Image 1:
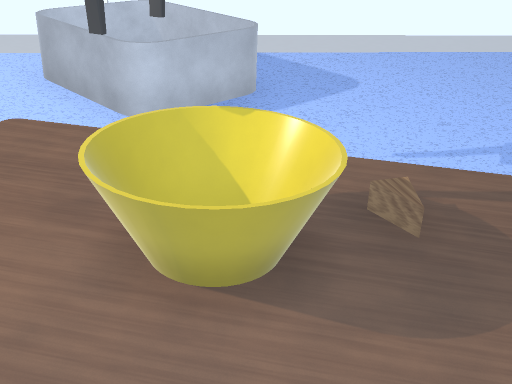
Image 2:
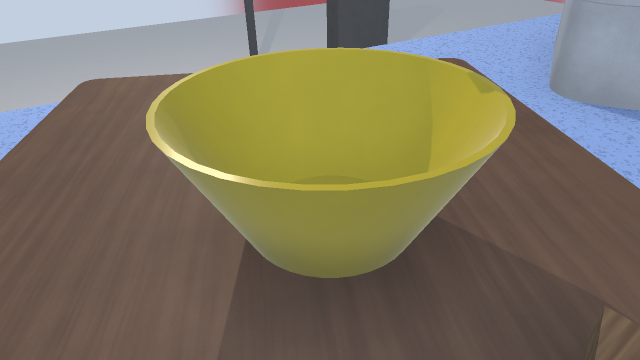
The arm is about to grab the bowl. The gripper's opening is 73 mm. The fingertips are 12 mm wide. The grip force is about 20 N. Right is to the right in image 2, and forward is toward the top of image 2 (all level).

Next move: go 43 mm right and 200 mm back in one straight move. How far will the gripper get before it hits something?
All the way
